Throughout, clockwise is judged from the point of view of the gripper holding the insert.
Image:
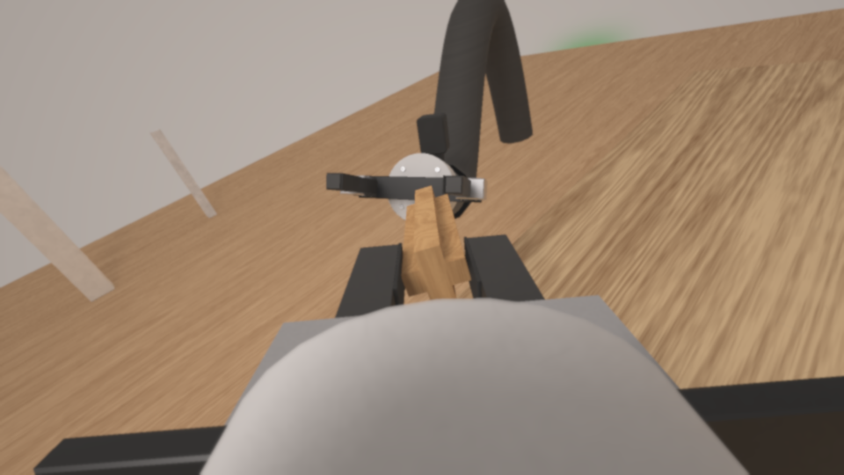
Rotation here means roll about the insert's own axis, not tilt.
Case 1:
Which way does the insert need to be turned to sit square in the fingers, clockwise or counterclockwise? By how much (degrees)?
Clockwise, 11°

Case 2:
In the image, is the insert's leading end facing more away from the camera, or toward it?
Away

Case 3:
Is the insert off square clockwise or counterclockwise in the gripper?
Counterclockwise
